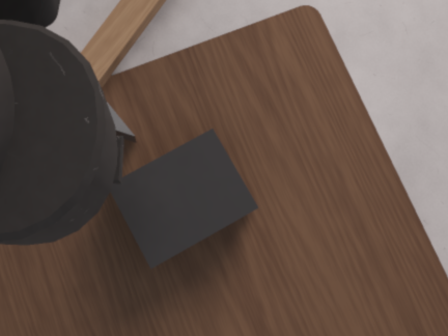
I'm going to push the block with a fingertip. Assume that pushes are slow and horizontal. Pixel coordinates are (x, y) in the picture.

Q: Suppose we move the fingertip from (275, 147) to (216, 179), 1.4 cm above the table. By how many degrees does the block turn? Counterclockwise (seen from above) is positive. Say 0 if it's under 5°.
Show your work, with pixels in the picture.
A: In the picture, it goes mostly left.
The center of mass is at (181, 198).
The push's line passes through the center of mass.
Pushing left, through the center of mass, slides it with almost no turn.
Answer: 0
